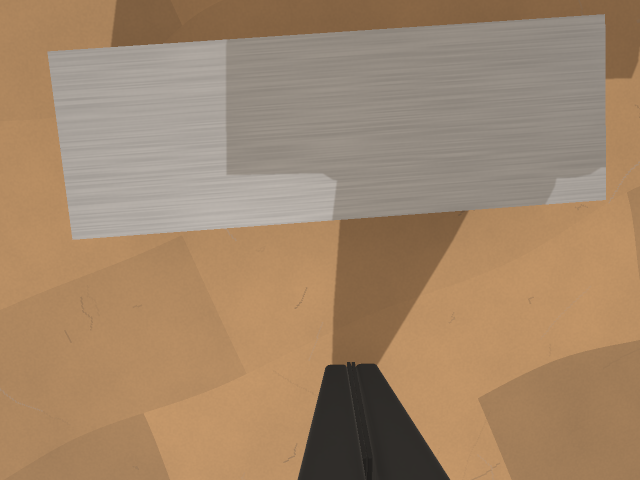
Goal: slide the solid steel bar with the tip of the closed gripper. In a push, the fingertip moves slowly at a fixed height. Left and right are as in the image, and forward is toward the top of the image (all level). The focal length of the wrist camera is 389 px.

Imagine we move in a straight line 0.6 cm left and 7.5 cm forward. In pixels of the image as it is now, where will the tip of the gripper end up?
(330, 114)

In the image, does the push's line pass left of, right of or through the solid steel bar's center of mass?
Through it

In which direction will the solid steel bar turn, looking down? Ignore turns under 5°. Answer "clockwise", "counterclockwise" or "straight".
straight

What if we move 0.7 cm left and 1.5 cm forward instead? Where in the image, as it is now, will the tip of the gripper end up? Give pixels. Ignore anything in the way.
(324, 333)

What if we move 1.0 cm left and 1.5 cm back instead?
(314, 434)
